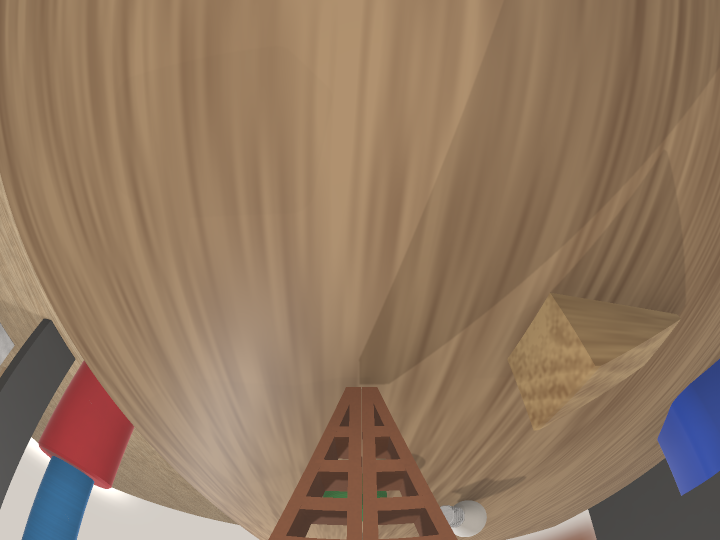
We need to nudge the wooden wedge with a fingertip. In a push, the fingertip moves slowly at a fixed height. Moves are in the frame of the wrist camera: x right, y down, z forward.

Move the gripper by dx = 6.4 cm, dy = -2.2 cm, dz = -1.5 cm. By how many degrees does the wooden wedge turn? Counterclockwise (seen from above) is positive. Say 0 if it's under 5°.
-7

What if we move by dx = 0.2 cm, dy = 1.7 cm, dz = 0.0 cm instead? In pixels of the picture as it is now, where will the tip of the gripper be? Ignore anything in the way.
(367, 443)
